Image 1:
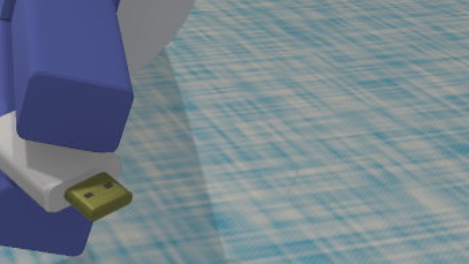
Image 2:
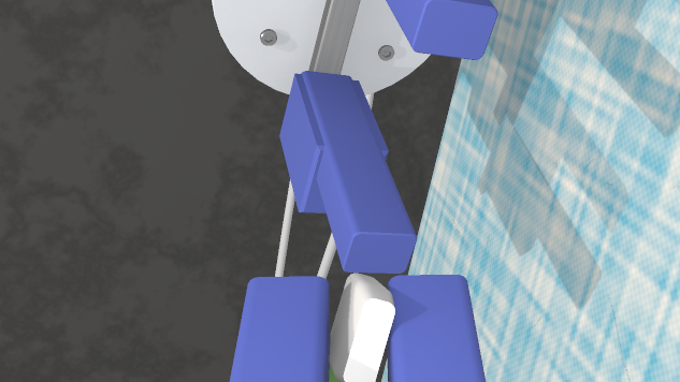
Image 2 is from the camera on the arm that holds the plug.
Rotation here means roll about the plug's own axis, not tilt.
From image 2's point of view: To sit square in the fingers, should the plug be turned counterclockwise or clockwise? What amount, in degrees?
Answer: Counterclockwise, 17°

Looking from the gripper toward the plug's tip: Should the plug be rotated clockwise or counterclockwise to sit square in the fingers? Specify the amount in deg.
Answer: Counterclockwise, 17°

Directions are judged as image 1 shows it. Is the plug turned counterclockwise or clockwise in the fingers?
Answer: Counterclockwise

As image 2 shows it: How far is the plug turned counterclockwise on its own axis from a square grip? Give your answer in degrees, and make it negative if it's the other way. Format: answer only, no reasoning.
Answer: -17
